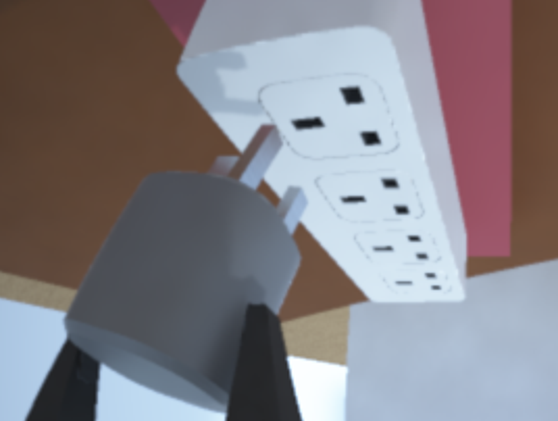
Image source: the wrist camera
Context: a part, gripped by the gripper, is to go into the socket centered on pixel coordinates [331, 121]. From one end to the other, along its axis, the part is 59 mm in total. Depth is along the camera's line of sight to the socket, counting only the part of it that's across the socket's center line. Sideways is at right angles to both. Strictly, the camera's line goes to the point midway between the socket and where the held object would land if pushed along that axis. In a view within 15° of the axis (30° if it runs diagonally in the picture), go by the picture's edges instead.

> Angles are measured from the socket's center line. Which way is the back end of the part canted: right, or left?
It's canted left.

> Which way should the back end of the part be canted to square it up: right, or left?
It should be canted right.

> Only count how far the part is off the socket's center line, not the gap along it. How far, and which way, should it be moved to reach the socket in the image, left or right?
18 mm right

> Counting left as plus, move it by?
-18 mm

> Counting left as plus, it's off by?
18 mm

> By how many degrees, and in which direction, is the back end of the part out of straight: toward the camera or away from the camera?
7°, toward the camera

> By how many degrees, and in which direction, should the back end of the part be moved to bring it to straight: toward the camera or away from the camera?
7°, away from the camera

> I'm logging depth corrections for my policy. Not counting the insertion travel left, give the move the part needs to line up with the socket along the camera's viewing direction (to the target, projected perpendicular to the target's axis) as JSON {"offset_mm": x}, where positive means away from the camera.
{"offset_mm": 10}

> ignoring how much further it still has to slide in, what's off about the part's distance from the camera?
it's too close

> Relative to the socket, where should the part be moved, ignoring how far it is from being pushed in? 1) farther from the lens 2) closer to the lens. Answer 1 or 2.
1
